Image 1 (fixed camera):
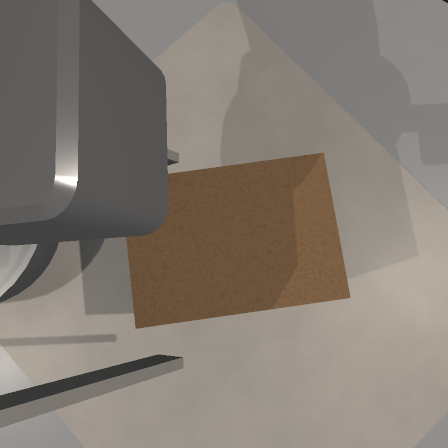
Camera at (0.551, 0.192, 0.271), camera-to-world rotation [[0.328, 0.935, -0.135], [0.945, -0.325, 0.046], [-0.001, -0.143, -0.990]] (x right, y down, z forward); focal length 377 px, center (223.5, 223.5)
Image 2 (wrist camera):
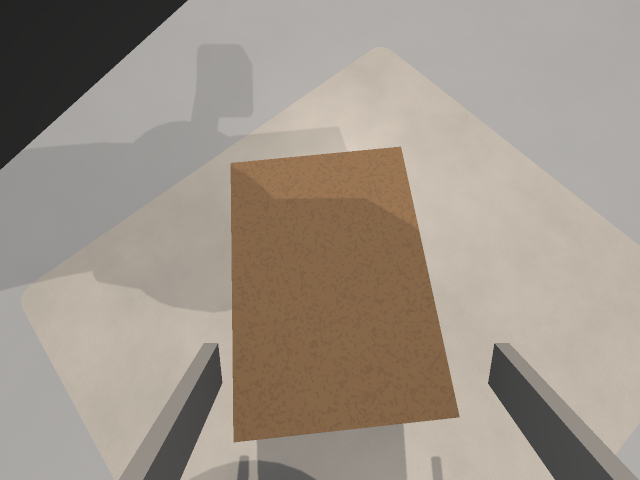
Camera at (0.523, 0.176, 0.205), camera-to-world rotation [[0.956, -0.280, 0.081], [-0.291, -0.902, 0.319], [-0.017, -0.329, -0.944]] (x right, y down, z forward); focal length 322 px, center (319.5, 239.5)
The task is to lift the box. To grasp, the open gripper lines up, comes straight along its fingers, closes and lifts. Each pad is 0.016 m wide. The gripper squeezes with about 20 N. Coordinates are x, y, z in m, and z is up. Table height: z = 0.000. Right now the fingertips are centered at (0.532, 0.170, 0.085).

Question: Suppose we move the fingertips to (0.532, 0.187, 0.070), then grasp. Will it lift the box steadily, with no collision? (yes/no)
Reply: yes

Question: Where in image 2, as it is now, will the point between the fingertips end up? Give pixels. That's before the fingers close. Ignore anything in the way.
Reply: (338, 318)

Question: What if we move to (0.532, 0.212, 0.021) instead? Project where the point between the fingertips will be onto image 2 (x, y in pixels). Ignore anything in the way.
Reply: (321, 284)

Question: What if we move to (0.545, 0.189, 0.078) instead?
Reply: (368, 301)

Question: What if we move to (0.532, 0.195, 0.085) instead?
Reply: (333, 294)

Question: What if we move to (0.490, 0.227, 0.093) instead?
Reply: (197, 240)
